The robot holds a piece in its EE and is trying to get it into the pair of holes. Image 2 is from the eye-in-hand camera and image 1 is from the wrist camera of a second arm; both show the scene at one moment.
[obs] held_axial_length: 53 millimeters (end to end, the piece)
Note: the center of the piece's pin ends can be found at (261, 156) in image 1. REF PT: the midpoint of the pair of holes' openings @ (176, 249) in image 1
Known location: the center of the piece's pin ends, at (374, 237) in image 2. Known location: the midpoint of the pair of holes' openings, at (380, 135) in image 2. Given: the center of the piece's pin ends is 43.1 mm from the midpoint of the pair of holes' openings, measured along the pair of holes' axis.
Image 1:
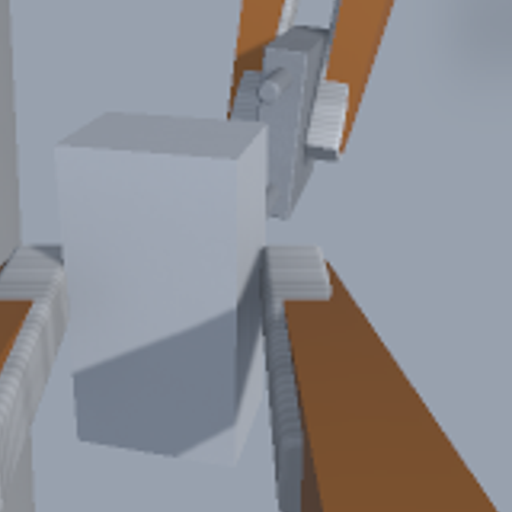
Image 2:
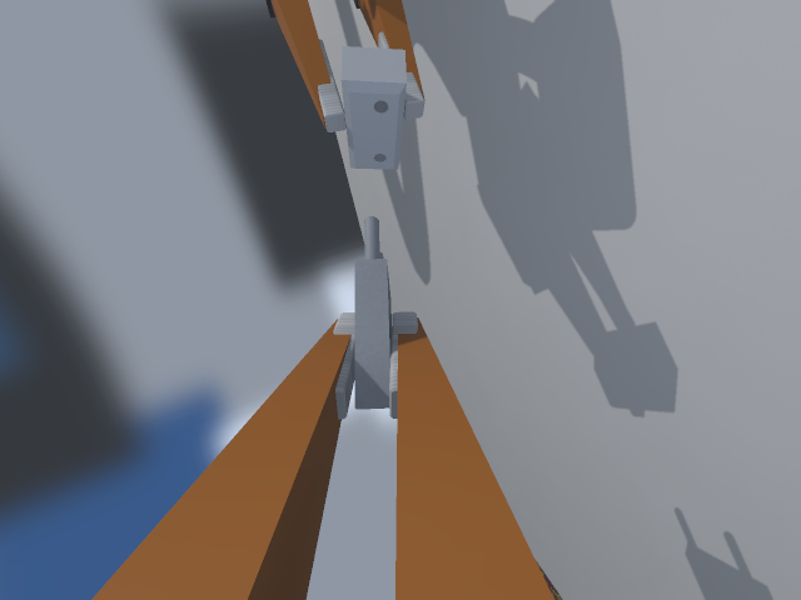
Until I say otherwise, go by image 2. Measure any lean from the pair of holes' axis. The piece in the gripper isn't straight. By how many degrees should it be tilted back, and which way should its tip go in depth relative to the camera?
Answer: 2°, tip away from the camera
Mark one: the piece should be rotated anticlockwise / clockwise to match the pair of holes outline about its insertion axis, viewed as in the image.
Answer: clockwise
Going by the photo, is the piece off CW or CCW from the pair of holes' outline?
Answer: It's off 4° CCW.
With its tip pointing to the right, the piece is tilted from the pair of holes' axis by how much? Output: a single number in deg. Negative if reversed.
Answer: -1
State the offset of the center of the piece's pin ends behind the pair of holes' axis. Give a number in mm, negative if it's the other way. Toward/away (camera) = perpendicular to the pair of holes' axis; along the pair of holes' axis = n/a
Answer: -0.2
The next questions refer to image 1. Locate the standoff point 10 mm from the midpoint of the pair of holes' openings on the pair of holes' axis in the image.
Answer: (197, 222)
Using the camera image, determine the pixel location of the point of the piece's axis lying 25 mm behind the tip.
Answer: (284, 125)
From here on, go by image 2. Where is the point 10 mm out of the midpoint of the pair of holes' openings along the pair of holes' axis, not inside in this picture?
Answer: (380, 157)
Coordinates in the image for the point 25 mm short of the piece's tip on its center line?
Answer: (376, 311)
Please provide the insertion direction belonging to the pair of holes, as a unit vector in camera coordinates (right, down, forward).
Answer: [-0.03, -0.95, 0.31]
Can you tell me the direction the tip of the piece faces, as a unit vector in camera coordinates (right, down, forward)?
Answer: [-0.04, -0.96, 0.29]
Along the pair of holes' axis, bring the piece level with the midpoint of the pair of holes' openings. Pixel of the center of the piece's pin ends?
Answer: (374, 134)
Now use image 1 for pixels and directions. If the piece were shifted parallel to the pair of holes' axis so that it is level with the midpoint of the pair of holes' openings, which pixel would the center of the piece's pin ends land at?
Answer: (192, 249)
